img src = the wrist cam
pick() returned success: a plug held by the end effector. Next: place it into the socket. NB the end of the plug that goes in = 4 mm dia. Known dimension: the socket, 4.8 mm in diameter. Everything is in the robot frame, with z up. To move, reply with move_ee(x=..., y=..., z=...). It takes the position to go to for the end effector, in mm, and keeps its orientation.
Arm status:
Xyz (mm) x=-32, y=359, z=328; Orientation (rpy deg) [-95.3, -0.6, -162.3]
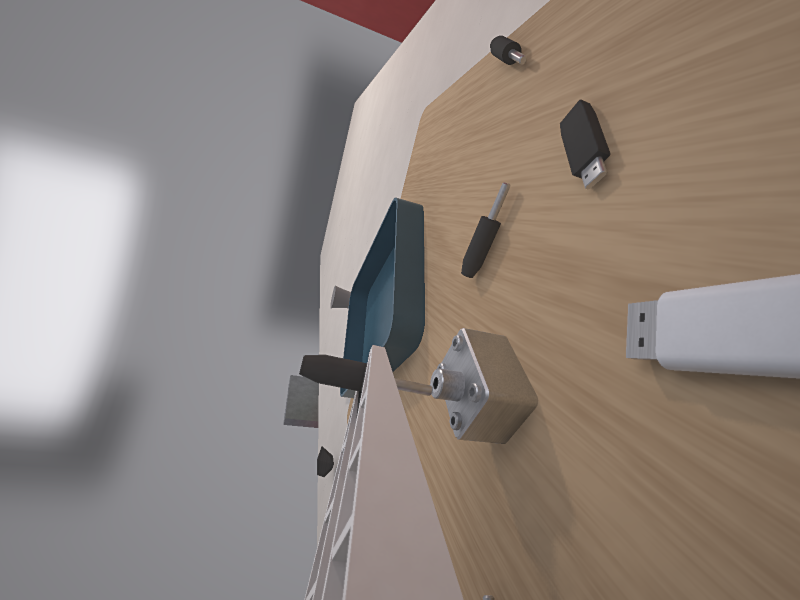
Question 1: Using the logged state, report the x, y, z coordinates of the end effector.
x=-32, y=359, z=328
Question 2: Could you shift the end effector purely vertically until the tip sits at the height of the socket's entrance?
move_ee(x=-32, y=359, z=325)
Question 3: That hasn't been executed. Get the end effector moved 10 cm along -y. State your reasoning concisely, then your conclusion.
Now at x=-32, y=359, z=328
Move by x=0, y=-100, z=0
x: -32 + 0 = -32
y: 359 - 100 = 259
z: 328 + 0 = 328
Final answer: move_ee(x=-32, y=259, z=328)
